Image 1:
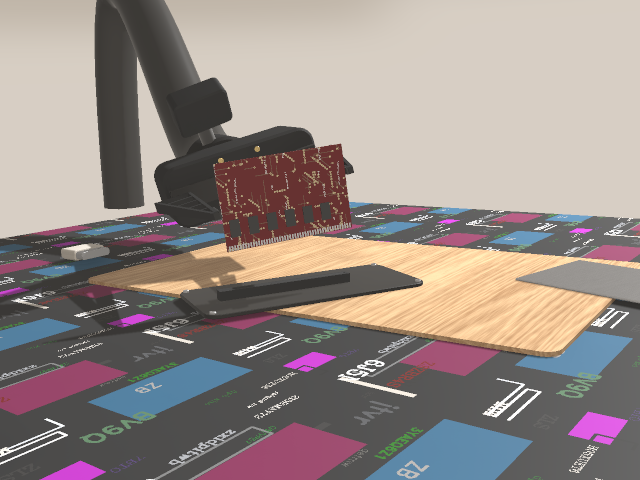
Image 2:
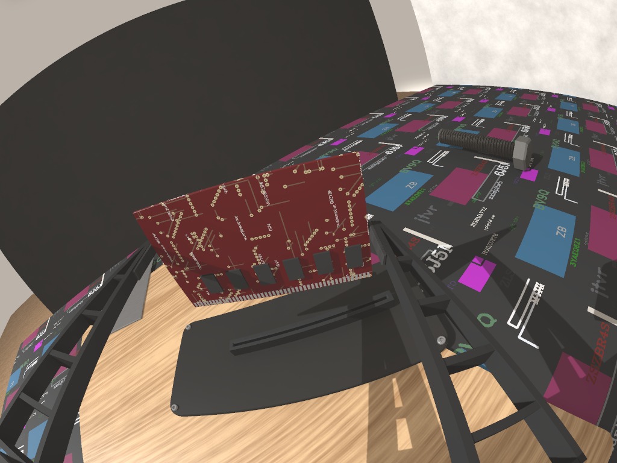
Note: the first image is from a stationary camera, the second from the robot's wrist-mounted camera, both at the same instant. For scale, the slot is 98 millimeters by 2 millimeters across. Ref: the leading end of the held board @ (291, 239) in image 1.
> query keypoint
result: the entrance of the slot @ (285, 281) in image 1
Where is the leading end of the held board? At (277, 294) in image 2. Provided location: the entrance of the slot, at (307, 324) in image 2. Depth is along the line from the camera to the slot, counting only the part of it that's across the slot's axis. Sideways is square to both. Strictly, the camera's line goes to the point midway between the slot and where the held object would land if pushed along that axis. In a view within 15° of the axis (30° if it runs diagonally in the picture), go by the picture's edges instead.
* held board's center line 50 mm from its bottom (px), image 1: (281, 172)
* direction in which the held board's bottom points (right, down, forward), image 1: [0.14, 0.97, 0.18]
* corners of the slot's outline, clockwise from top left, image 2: (236, 342), (382, 296), (383, 299), (236, 345)
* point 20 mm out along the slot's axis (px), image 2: (295, 304)
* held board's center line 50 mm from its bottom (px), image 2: (242, 213)
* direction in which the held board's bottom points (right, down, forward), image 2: [0.23, 0.80, 0.55]
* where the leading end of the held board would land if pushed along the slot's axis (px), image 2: (297, 326)
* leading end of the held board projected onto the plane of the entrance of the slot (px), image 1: (293, 280)

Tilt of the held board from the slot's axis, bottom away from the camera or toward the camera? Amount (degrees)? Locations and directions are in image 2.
away, 3 degrees

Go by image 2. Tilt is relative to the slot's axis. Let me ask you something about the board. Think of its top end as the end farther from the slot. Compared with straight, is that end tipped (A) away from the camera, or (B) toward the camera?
B

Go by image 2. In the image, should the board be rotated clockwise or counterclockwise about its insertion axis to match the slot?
counterclockwise

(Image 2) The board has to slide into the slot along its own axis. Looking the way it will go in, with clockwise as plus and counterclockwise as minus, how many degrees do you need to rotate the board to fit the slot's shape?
-6°

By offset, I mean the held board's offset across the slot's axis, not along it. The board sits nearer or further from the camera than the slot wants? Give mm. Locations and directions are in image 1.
Further, 2 mm.
